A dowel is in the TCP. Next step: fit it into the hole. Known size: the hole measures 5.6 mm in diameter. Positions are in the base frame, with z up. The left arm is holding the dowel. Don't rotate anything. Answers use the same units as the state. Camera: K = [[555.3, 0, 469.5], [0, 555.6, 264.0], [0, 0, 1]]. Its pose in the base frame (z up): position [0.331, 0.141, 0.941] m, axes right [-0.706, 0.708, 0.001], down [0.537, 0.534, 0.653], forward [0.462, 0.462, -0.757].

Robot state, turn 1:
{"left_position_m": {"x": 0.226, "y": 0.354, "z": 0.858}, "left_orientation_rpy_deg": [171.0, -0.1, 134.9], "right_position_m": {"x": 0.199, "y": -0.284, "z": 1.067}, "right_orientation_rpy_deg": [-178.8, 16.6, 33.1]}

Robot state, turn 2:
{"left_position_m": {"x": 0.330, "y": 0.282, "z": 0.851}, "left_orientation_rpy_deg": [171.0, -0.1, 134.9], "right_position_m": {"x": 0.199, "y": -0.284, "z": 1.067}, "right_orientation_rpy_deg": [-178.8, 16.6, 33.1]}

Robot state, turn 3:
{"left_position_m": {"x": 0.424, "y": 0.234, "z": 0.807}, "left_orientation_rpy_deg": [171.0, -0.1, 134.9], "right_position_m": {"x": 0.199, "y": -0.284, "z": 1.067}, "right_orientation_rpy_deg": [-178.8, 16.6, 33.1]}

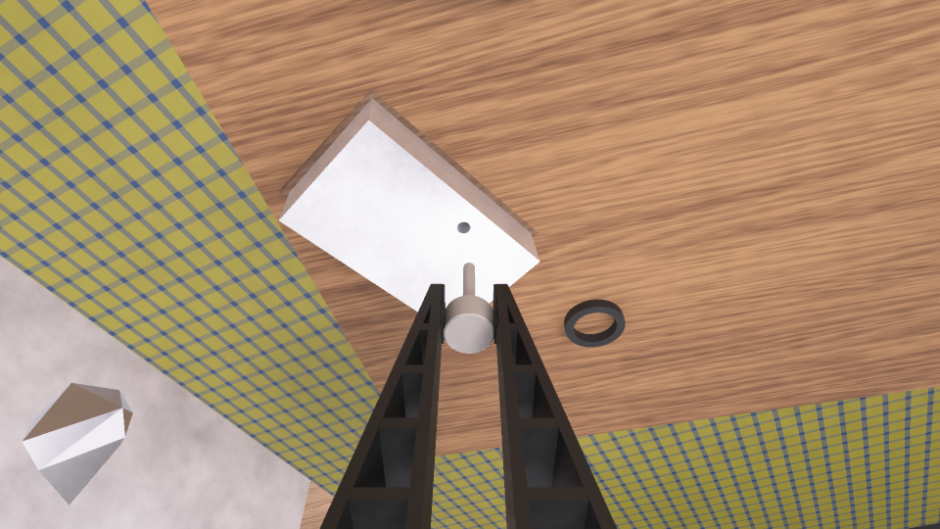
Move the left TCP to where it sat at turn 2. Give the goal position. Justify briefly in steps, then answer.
Now at {"x": 0.424, "y": 0.234, "z": 0.807}
Move by {"x": -0.094, "y": 0.048, "z": 0.044}
x: 0.424 - 0.094 = 0.330
y: 0.234 + 0.048 = 0.282
z: 0.807 + 0.044 = 0.851
=> {"x": 0.330, "y": 0.282, "z": 0.851}
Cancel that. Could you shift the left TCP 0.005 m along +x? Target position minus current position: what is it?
{"x": 0.005, "y": 0.000, "z": 0.000}
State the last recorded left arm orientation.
[171.0, -0.1, 134.9]
